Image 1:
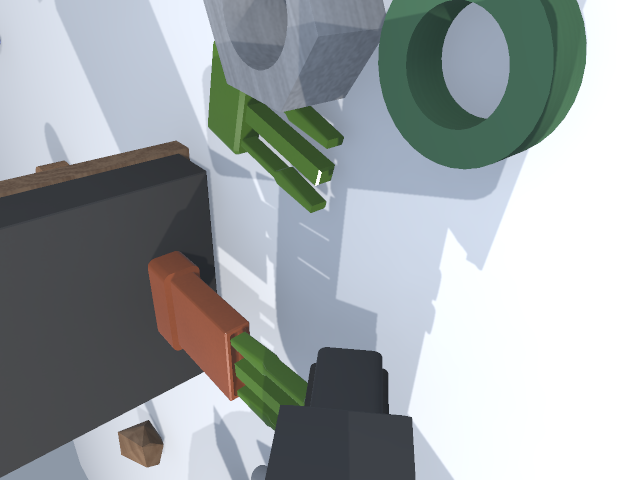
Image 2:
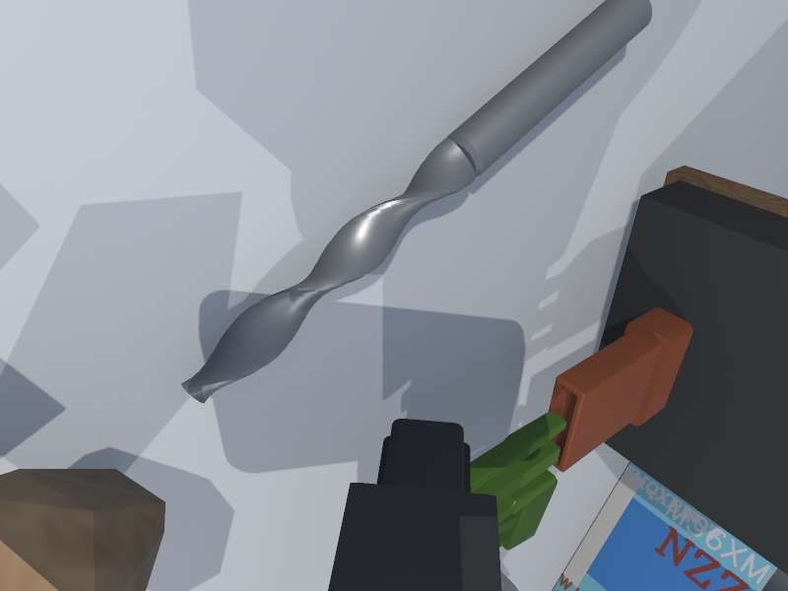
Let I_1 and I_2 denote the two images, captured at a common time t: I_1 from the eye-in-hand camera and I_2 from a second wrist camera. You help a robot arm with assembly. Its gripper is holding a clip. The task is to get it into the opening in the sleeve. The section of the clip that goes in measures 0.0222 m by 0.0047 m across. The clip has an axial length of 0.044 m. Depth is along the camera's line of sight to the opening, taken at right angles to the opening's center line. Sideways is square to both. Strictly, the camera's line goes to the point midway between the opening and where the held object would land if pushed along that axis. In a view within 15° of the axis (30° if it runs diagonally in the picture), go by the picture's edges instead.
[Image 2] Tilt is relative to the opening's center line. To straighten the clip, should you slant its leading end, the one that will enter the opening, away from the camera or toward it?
away
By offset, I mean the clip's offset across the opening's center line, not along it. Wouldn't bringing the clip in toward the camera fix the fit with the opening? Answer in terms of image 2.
Yes
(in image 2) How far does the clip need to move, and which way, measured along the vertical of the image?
2.9 mm toward the top
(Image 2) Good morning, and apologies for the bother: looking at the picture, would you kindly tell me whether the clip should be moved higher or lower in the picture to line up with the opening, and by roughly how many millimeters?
Higher, by 2.9 mm
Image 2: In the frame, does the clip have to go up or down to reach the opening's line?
It has to go up in the frame.
